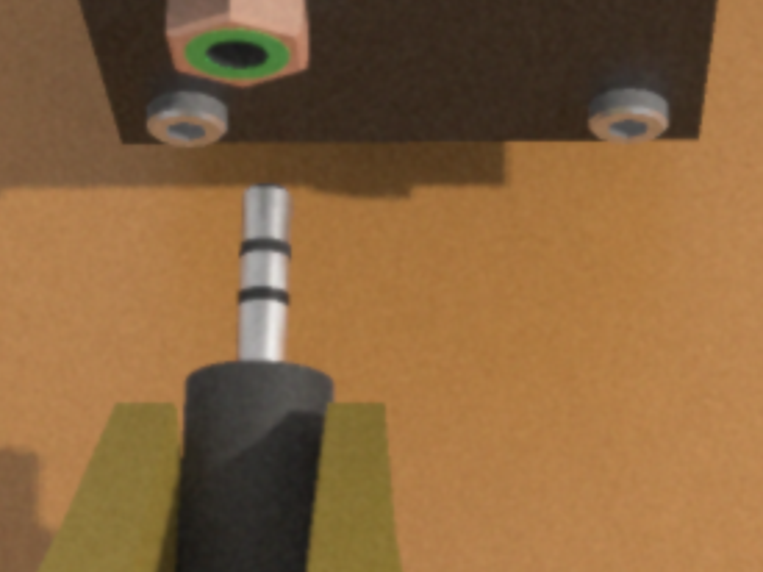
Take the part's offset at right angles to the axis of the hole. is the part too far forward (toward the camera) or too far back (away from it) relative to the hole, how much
too far back, 8.9 mm
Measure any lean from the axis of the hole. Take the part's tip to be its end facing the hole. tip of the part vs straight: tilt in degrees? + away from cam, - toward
-2.5°
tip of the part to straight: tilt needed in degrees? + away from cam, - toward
+2.5°
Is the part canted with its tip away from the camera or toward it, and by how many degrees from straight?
Tip toward the camera, 2.5°
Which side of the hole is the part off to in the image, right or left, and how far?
Right, 2.5 mm
